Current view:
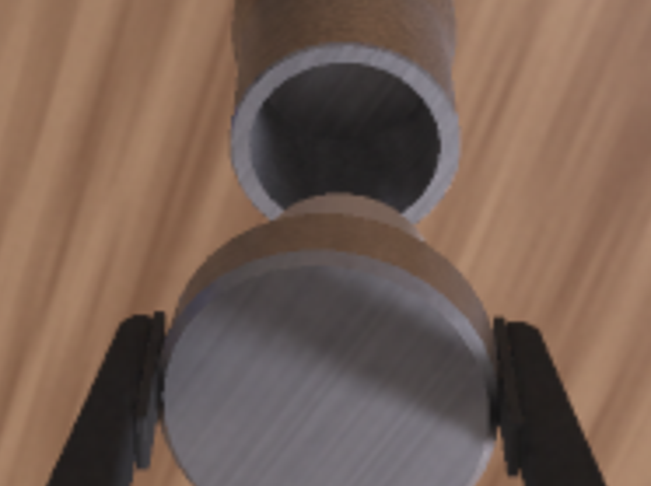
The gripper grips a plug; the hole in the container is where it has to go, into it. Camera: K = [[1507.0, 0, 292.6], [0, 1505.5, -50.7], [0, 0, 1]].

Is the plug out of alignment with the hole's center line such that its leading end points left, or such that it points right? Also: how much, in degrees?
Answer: right, 4 degrees
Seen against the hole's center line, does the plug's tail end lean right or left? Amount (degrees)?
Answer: left, 4 degrees
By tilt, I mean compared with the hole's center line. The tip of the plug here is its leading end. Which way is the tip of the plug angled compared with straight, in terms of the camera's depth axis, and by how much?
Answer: Away from the camera, 5°
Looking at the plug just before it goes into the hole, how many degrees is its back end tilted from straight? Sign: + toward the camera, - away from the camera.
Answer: +5°
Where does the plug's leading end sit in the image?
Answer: (342, 278)
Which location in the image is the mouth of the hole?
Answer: (344, 148)
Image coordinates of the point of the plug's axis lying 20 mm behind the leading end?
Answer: (327, 387)
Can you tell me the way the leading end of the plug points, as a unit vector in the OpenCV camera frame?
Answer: [0.10, -0.30, 0.95]
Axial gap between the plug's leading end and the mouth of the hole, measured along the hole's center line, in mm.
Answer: 27.2 mm
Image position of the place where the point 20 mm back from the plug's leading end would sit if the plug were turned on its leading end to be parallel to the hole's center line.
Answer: (343, 402)
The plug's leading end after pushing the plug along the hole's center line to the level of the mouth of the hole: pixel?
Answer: (342, 149)
